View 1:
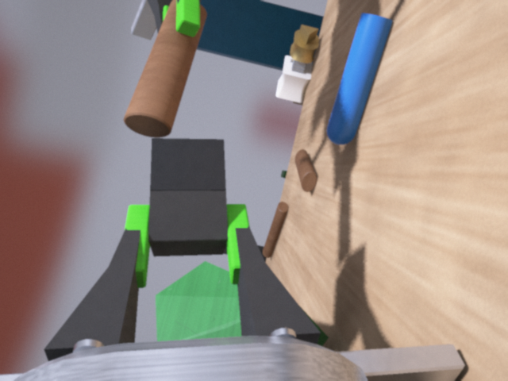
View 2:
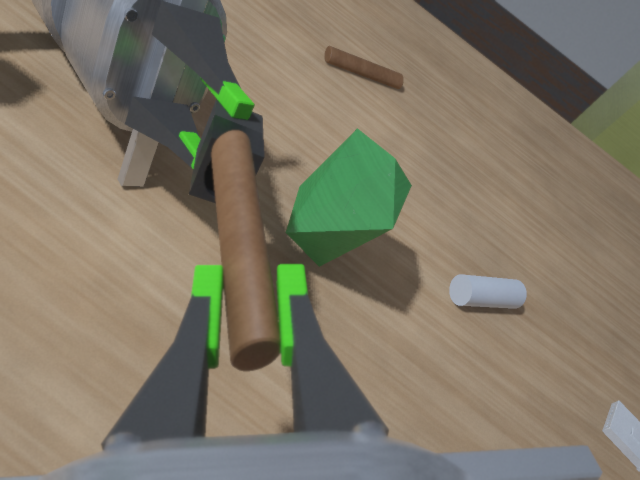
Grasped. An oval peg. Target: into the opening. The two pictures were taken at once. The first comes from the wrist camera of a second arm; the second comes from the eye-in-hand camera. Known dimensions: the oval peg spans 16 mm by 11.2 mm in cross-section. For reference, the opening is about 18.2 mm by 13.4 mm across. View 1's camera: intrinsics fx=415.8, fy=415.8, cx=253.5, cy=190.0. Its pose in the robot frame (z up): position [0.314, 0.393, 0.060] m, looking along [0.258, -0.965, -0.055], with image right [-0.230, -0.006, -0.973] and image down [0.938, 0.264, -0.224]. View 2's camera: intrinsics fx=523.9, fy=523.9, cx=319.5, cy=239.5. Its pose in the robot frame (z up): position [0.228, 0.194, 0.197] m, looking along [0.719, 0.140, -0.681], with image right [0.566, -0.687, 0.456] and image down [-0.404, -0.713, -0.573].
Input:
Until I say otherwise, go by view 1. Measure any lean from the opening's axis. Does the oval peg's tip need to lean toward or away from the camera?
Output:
It needs to lean away from the camera.
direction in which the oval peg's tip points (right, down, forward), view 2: [-0.19, -0.78, 0.60]
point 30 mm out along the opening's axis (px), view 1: [188, 78]
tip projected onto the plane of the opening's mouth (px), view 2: [231, 138]
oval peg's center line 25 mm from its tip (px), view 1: [164, 77]
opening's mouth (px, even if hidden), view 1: [188, 151]
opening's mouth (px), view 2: [226, 176]
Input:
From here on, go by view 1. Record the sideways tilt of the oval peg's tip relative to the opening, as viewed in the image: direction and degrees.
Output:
Left, 12°
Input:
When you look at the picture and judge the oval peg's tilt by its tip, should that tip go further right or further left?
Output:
The tip should go further right.
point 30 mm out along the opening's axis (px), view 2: [222, 229]
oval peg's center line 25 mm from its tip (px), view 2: [238, 211]
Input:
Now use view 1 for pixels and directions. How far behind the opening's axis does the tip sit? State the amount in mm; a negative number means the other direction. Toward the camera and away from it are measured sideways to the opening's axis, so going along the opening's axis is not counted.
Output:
-2
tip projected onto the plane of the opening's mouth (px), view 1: [146, 146]
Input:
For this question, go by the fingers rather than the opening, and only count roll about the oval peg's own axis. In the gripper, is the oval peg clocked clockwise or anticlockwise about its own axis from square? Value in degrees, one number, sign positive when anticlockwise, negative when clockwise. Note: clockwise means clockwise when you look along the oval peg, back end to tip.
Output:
-19
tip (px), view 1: [147, 126]
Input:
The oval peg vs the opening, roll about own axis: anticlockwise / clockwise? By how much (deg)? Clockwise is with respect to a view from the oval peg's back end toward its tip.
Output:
4° anticlockwise
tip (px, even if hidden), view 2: [230, 149]
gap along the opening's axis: 8 mm
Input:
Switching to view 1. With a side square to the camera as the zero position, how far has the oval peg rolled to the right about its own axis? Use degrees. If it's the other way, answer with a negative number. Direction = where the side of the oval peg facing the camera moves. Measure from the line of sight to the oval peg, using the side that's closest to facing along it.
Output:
-12
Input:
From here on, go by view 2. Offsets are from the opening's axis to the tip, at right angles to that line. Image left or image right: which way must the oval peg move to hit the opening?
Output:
Image left
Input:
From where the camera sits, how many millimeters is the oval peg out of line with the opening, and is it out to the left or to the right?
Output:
1 mm, to the right
